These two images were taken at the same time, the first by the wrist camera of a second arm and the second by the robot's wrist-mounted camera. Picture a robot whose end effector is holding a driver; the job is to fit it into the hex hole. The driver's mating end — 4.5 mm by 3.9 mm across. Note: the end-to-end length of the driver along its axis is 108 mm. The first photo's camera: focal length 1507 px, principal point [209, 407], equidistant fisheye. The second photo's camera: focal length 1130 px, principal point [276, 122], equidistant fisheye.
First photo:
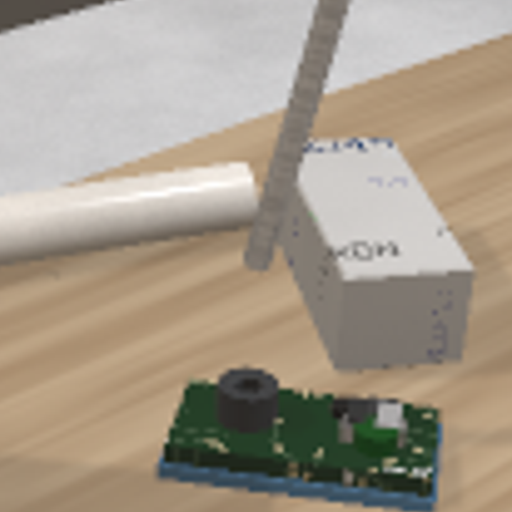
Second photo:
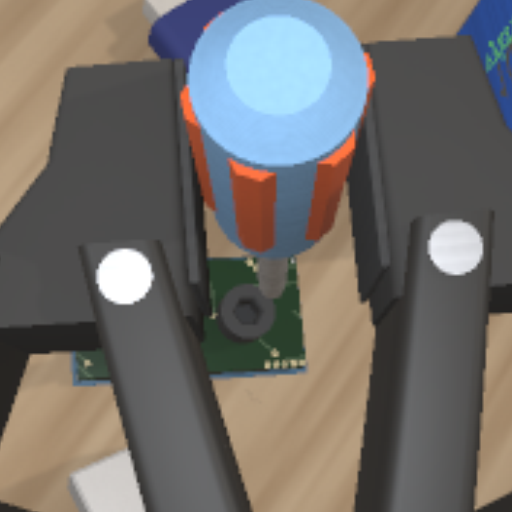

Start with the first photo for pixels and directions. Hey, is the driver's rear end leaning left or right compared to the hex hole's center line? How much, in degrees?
right, 12°
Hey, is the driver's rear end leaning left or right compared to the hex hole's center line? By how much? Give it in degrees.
right, 12°
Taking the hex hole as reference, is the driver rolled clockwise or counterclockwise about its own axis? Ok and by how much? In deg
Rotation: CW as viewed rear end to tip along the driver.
Unclear from this view: somewhere between 18° clockwise and 11° counterclockwise. A closer look or another angle would help.
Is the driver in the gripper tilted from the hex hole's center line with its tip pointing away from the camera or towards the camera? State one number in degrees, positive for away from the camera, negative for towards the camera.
-1
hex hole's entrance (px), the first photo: [248, 383]
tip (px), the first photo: [255, 266]
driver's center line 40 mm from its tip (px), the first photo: [325, 31]
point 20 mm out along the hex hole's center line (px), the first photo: [254, 276]
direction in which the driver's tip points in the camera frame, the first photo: [-0.24, 0.82, 0.52]
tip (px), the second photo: [272, 286]
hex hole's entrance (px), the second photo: [248, 311]
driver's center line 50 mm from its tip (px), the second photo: [273, 225]
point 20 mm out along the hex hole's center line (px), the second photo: [270, 289]
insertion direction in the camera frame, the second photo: [-0.20, 0.34, 0.92]
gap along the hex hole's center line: 22 mm
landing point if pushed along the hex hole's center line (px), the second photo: [248, 310]
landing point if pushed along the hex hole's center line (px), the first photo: [248, 383]
